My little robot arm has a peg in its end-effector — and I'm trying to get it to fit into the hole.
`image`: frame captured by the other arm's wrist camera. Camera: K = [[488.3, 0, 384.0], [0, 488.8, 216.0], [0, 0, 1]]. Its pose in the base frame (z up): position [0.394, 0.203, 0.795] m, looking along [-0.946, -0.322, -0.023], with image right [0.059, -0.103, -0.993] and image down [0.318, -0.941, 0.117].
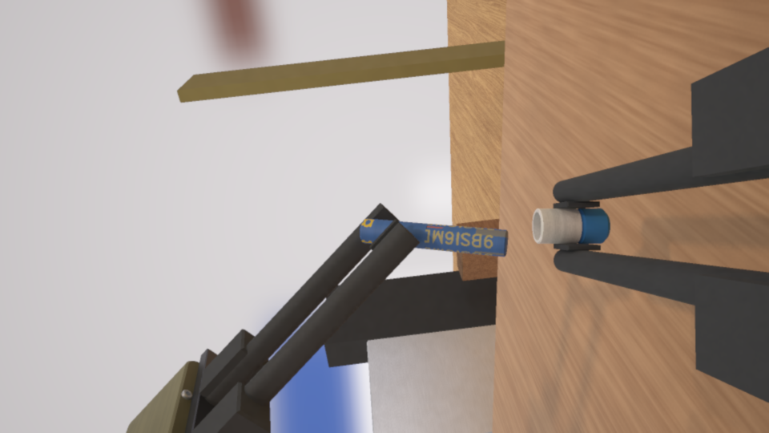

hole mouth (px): (536, 226)
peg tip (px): (506, 243)
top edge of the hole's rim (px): (536, 211)
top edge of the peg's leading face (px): (507, 231)
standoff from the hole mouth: 10.4 mm
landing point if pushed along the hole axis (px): (533, 243)
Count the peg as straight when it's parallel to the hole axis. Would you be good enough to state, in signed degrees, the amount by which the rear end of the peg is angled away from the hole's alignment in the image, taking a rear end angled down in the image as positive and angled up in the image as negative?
-5.2°
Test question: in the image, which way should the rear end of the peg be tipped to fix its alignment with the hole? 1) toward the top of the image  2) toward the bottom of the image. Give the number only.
2
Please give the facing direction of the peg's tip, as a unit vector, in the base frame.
[0.38, -0.06, -0.92]
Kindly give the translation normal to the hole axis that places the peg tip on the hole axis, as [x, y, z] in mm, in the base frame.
[2.1, 7.9, -0.6]
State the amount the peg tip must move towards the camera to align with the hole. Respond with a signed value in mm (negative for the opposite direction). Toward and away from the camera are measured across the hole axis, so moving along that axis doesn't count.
4.8
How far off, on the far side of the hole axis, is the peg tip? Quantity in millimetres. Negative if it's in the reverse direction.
4.8
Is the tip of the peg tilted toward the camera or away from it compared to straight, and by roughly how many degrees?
Toward the camera, 17.8°
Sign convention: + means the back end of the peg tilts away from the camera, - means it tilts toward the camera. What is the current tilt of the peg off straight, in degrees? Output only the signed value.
+17.8
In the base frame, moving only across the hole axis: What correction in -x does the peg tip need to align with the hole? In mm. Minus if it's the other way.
-2.1
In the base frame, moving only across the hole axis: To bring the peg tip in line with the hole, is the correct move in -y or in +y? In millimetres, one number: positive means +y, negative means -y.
7.9
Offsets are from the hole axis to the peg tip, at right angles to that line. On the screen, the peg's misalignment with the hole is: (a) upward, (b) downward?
(b) downward
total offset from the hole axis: 8.2 mm
